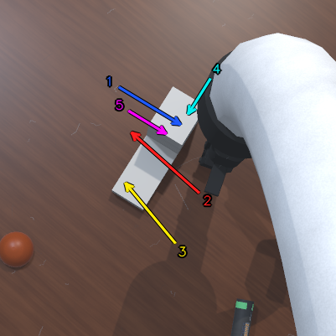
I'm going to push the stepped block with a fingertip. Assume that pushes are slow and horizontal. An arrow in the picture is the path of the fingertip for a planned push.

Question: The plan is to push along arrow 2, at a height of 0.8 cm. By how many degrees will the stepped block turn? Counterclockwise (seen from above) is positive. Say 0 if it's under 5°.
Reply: -52
